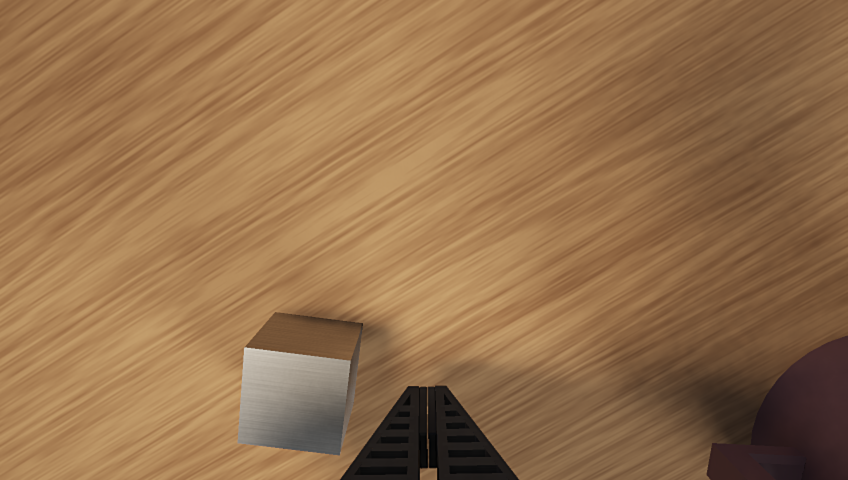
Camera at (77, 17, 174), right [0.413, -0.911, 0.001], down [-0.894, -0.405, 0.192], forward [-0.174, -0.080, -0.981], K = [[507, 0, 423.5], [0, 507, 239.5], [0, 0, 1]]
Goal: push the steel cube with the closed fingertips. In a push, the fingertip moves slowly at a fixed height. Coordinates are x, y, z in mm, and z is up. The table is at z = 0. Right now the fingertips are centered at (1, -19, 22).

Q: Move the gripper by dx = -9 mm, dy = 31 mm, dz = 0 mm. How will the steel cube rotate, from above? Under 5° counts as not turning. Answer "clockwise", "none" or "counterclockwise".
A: none
